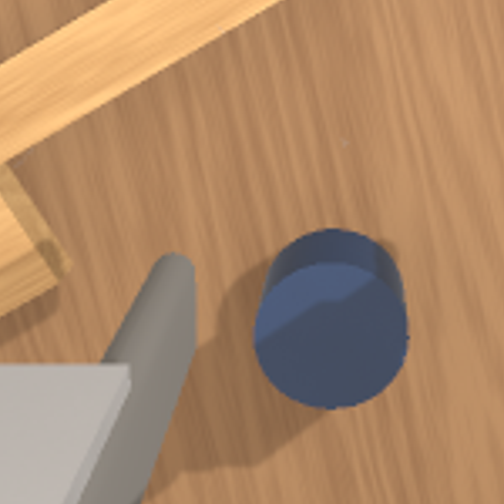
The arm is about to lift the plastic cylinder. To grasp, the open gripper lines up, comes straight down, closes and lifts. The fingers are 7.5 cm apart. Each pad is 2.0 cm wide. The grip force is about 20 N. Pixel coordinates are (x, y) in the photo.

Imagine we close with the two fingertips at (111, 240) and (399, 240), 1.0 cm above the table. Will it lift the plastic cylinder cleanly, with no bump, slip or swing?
No.
